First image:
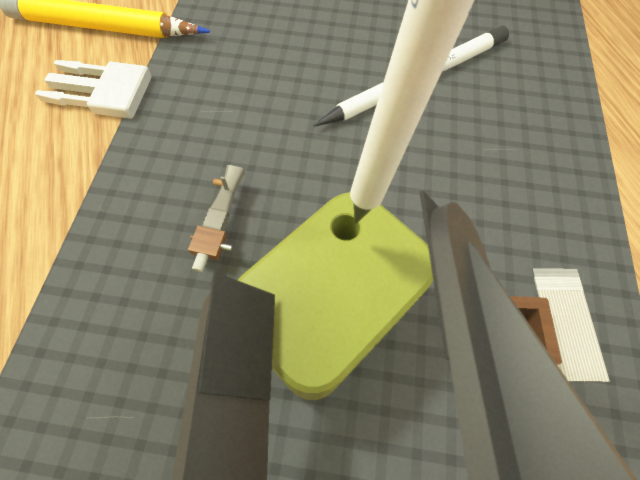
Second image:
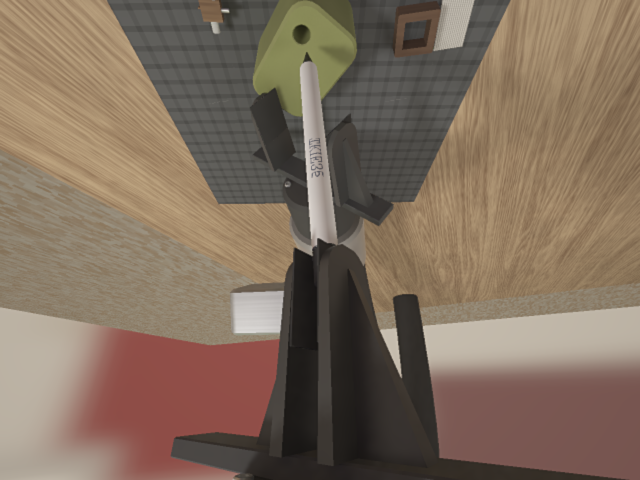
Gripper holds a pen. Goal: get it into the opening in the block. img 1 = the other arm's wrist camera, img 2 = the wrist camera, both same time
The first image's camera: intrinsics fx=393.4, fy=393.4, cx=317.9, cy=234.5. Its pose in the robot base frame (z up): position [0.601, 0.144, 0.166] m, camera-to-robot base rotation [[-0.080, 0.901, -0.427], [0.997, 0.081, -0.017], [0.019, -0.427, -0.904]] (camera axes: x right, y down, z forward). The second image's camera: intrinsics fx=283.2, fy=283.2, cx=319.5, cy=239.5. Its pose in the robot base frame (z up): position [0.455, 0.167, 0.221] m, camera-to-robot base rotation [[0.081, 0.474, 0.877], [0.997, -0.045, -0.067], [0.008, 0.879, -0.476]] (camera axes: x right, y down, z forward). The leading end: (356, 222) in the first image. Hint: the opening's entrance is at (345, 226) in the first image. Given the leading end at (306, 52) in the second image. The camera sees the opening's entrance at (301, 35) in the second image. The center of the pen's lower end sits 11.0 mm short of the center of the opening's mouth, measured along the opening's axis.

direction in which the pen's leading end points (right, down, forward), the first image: [-0.09, 0.42, 0.90]
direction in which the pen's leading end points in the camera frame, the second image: [-0.07, -0.87, 0.48]
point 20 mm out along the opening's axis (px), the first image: (351, 197)
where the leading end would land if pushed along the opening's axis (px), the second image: (307, 41)
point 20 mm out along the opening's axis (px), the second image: (300, 55)
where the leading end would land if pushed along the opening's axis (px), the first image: (352, 236)

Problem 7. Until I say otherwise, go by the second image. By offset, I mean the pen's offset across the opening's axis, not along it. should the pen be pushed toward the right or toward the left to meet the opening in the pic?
toward the left
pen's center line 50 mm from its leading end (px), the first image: (398, 110)

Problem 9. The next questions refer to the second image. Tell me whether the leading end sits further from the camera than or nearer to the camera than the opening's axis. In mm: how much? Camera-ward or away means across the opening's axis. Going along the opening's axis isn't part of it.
further, 3 mm

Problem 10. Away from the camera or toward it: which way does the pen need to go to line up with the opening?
toward

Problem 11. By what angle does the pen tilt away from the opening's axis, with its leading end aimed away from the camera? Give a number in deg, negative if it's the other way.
+1

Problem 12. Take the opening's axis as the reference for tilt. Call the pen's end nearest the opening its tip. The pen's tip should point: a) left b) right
b

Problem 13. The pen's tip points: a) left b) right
a
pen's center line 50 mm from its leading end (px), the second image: (312, 111)

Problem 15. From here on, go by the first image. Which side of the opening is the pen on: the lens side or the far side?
the lens side

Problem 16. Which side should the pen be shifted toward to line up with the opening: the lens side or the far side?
the far side
